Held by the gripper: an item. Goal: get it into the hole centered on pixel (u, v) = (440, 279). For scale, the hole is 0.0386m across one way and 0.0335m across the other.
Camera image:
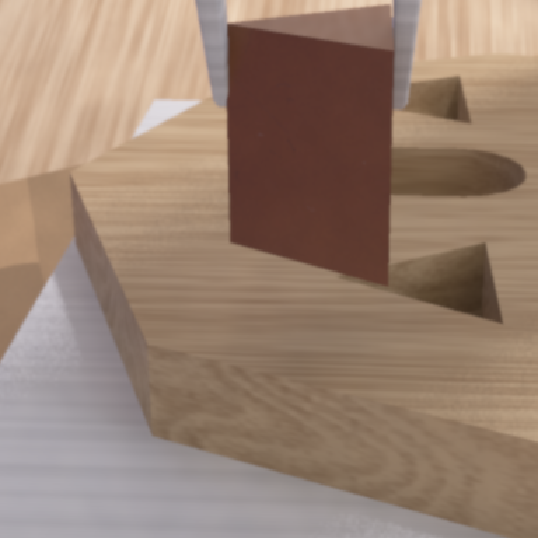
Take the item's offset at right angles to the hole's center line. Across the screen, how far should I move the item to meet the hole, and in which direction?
21 mm to the right
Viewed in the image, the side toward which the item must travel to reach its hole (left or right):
Right
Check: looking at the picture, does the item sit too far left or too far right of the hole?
Too far left
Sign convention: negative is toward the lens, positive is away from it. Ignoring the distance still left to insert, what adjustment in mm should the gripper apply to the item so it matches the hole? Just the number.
27
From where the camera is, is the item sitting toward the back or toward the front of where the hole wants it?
front
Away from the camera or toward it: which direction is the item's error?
Toward the camera.
